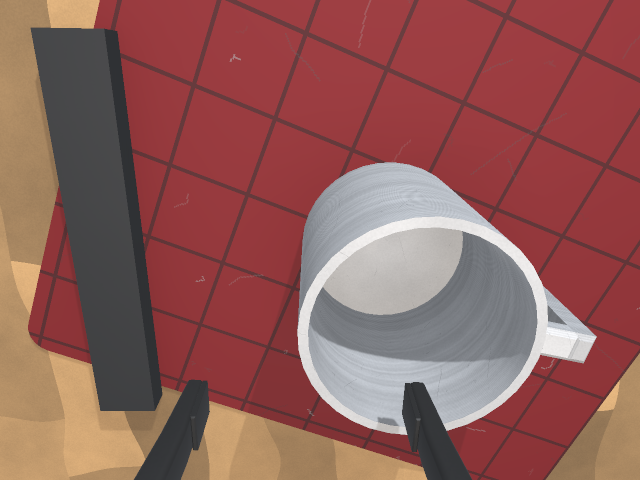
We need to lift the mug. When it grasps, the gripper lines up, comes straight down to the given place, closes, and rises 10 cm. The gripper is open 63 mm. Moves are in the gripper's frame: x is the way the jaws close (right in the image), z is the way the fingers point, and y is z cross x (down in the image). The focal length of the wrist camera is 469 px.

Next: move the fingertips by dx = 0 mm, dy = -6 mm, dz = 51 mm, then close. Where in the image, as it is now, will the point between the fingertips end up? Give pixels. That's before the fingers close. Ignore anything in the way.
(308, 305)

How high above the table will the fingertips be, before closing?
46 mm

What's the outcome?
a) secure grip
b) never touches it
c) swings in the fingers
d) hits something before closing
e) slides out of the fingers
a
